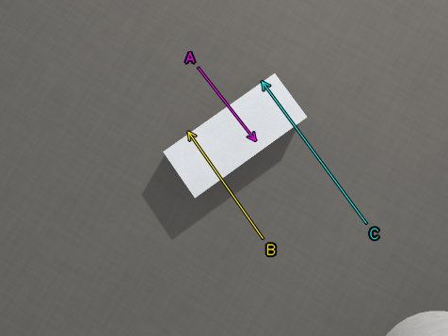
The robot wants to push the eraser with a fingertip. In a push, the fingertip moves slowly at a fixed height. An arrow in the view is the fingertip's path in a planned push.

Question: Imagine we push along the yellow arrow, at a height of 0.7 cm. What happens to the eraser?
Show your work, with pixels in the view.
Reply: The push goes from (263, 238) to (188, 132).
In the view, it goes mostly up.
The center of mass is at (234, 135).
The push's line passes left of the center of mass.
Pushing up, left of the center of mass, turns it clockwise.
Answer: It slides, and turns clockwise by about 45° (seen from above).
